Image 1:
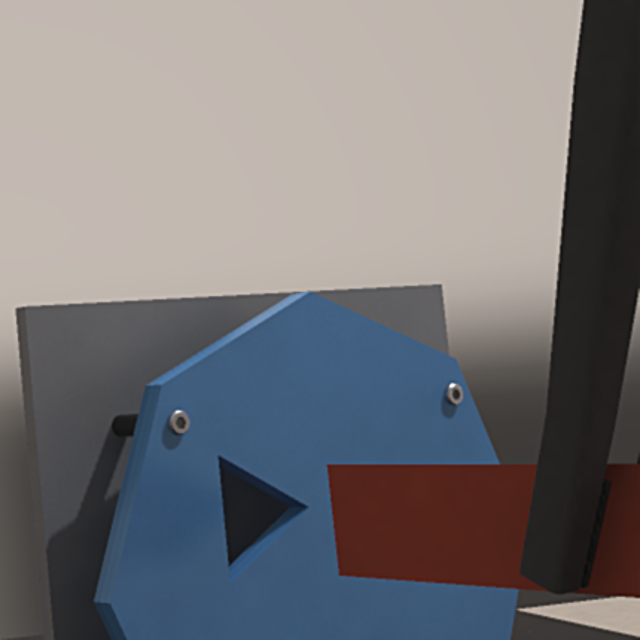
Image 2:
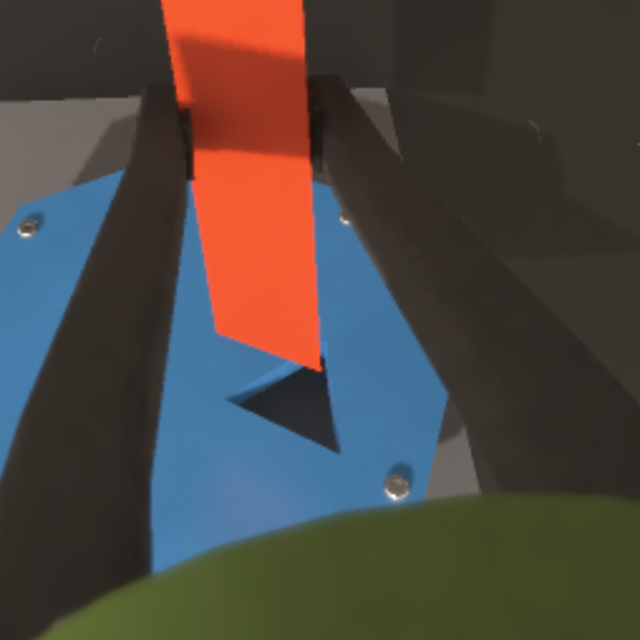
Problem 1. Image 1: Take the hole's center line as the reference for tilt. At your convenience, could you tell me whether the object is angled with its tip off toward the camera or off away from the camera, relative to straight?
Toward

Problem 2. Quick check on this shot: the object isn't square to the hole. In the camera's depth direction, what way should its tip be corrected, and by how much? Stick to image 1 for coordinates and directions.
Away from the camera, 4.6°

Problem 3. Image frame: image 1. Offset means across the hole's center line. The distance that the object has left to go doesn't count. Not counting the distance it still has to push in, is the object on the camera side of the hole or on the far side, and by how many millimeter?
On the far side, 4.1 mm.

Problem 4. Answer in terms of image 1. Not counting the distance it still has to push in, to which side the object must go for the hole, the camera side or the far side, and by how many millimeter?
To the camera side, 4.1 mm.

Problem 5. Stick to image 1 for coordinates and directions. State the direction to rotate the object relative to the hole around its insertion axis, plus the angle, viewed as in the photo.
clockwise, 1.6°

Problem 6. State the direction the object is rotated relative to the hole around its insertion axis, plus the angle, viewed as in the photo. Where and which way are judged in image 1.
counterclockwise, 1.6°

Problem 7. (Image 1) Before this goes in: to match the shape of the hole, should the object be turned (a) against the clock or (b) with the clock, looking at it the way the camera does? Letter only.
b
